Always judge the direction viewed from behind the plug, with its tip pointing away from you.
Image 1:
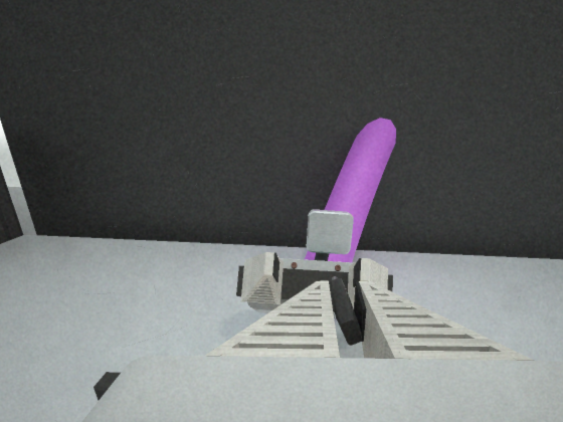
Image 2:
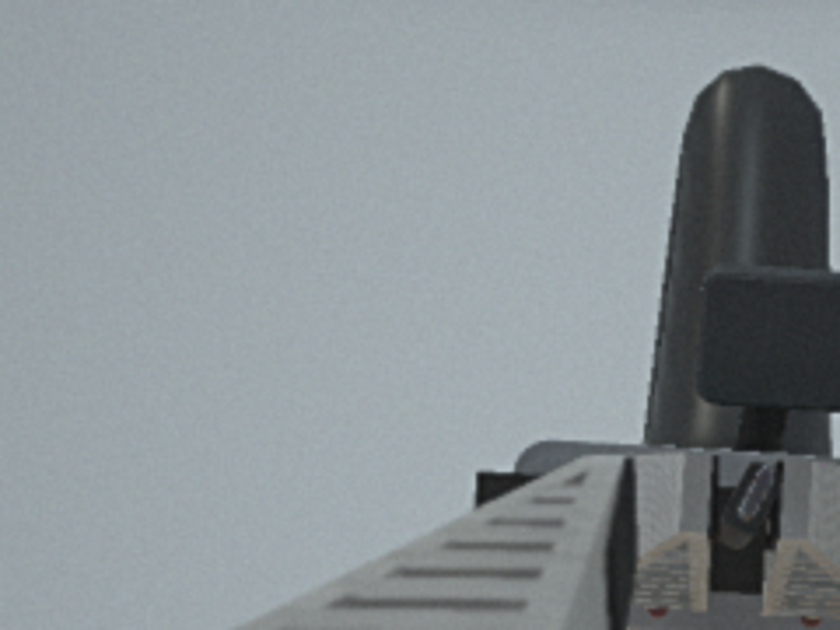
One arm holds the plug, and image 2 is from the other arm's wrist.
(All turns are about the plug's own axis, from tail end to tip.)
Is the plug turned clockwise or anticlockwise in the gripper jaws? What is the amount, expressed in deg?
24° anticlockwise
